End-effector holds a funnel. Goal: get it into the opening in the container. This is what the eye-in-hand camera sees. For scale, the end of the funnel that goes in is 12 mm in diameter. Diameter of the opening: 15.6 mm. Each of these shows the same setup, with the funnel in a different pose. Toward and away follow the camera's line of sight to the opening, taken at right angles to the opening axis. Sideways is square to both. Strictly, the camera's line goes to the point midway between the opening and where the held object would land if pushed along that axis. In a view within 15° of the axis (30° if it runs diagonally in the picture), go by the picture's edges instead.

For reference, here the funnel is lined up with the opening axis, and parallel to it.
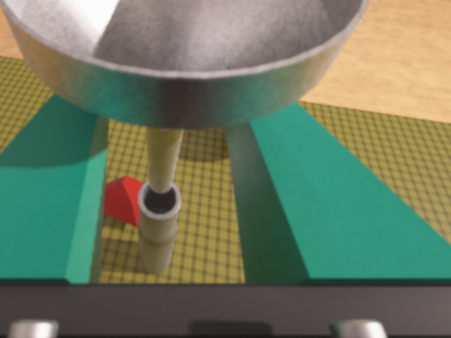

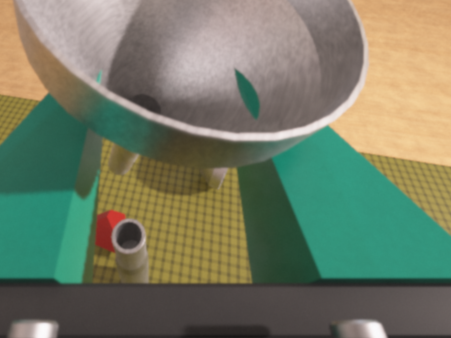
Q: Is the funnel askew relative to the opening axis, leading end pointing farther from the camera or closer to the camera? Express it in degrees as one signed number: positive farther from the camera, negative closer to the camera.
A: 13

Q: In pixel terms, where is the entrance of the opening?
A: (128, 235)

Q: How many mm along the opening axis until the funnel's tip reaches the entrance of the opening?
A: 69.3 mm

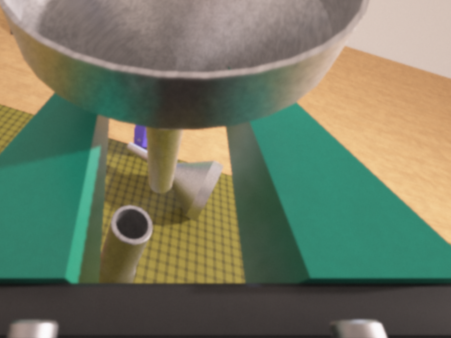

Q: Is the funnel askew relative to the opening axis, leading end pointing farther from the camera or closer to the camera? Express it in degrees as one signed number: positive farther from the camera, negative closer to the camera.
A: 20

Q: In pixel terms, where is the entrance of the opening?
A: (132, 223)

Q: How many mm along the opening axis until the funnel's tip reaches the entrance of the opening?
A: 30.8 mm

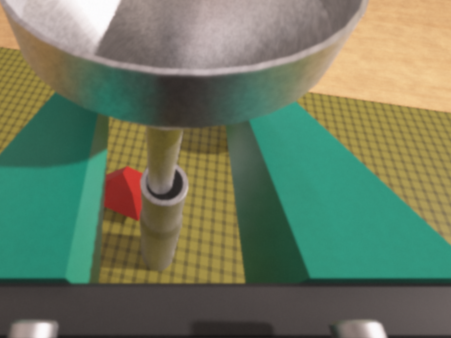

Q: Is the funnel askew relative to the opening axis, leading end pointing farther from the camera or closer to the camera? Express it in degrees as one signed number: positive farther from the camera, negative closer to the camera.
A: 0

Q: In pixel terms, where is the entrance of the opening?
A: (164, 181)

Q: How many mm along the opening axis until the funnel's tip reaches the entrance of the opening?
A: 0.2 mm

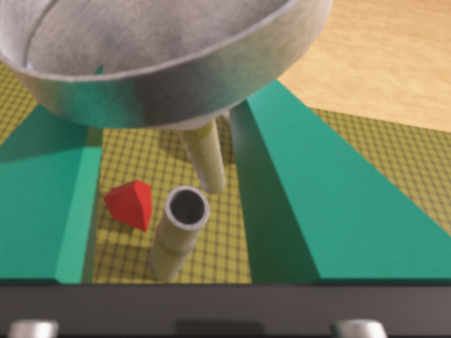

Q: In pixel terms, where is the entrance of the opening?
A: (187, 206)

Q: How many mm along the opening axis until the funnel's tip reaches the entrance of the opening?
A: 17.1 mm

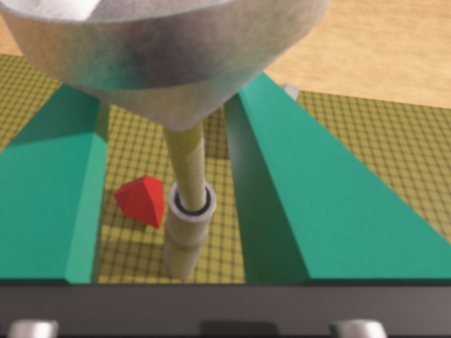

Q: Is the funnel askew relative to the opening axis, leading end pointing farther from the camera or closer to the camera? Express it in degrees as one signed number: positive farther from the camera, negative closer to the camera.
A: -6

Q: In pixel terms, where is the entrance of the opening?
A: (192, 197)

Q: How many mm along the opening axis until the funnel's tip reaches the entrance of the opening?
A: 6.3 mm

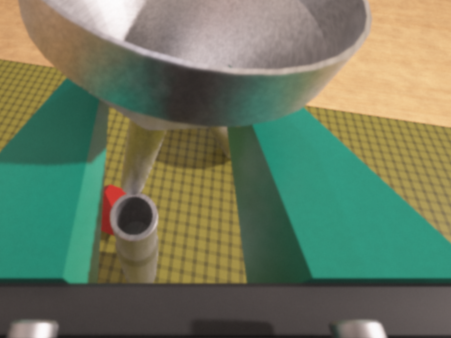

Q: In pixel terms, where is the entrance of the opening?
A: (133, 215)

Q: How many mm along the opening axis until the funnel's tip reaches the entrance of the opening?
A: 9.4 mm

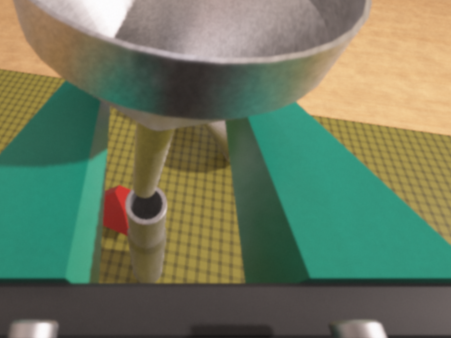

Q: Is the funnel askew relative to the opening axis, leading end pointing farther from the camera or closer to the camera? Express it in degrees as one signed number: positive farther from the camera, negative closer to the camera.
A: 1

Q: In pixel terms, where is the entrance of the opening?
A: (146, 203)

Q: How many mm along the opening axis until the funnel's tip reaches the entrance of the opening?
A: 23.2 mm
